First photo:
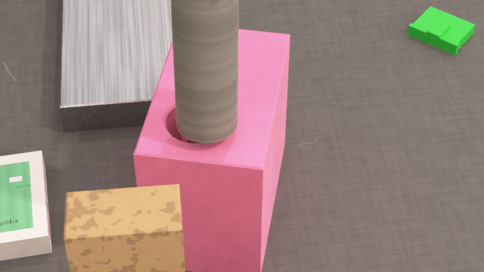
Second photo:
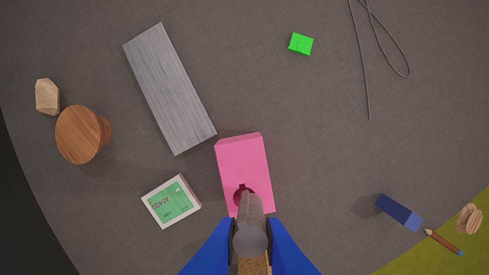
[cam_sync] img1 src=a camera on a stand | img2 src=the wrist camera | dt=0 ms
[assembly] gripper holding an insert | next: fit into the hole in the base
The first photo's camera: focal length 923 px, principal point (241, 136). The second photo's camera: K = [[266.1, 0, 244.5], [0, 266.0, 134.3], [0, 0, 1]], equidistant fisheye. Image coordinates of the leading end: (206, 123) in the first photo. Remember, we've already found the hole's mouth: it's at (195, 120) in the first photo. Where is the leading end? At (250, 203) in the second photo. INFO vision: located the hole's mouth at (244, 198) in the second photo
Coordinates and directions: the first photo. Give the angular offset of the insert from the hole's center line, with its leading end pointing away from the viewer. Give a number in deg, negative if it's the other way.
-4.7
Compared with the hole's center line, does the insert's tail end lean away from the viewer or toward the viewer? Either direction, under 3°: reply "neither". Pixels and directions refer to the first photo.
Away
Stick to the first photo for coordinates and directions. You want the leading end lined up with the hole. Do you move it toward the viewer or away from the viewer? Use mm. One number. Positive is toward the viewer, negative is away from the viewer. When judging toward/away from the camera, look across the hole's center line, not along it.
-5
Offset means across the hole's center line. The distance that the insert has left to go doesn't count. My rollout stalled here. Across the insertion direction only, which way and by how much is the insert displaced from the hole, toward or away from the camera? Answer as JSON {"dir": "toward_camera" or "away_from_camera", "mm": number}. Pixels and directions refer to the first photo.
{"dir": "toward_camera", "mm": 5}
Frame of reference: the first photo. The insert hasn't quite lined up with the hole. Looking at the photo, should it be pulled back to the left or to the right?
It should be pulled back to the left.
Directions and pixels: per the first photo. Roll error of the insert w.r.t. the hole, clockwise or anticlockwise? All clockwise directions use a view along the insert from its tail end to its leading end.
Anticlockwise
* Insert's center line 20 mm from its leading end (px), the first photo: (206, 72)
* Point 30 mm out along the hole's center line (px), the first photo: (192, 48)
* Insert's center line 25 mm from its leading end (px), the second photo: (250, 212)
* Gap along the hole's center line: 3 mm
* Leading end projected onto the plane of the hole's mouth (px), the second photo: (250, 202)
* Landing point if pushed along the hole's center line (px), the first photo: (207, 131)
